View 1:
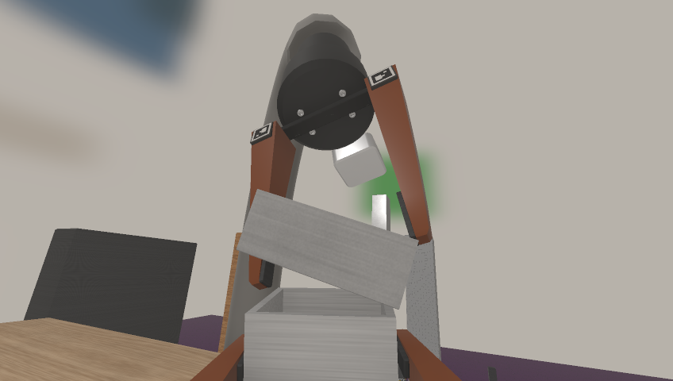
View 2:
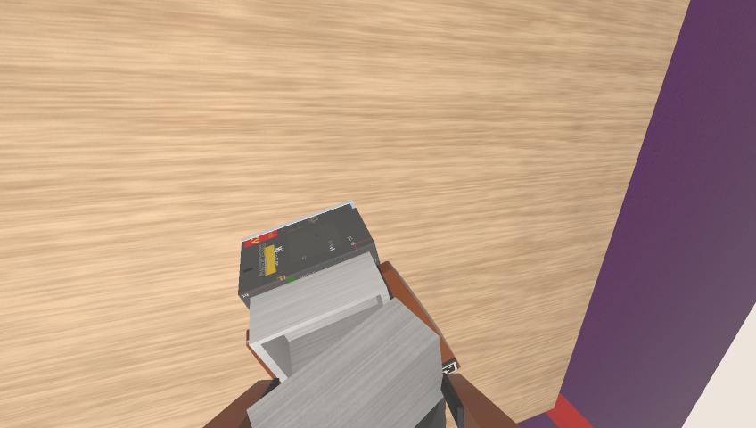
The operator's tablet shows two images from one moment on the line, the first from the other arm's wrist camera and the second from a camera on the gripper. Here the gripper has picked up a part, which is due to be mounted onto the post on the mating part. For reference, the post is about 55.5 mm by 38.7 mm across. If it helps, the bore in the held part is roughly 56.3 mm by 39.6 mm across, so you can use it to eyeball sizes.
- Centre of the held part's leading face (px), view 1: (324, 268)
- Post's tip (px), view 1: (325, 299)
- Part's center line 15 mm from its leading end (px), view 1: (334, 234)
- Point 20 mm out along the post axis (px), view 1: (325, 252)
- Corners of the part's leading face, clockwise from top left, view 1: (235, 250), (278, 242), (390, 282), (398, 310)
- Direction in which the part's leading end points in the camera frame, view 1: [-0.30, 0.95, -0.09]
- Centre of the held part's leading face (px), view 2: (344, 376)
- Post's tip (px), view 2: (334, 341)
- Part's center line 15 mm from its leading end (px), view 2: (365, 408)
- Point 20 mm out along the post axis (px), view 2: (345, 388)
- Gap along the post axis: 13.8 mm
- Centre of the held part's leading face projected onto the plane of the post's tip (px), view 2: (336, 346)
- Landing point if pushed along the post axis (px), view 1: (324, 302)
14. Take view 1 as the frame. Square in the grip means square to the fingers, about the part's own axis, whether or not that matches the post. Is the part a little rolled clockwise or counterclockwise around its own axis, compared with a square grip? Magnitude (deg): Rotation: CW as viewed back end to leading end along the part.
13 deg counterclockwise
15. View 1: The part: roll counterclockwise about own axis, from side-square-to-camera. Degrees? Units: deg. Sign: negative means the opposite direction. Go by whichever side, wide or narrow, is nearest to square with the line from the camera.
-7
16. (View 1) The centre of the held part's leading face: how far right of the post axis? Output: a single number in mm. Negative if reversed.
-0.6
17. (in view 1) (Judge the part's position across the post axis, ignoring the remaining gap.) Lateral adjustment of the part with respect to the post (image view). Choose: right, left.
Right
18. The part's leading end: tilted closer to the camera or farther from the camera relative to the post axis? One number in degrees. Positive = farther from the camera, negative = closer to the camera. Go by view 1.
+2
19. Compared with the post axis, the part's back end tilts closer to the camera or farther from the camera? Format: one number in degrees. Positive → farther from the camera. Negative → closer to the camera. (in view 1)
-2
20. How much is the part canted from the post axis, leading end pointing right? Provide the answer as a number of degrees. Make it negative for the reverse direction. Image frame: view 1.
-18
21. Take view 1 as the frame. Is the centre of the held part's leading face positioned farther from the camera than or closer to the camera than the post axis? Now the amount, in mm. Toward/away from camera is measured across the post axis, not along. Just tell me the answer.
3.6 mm closer
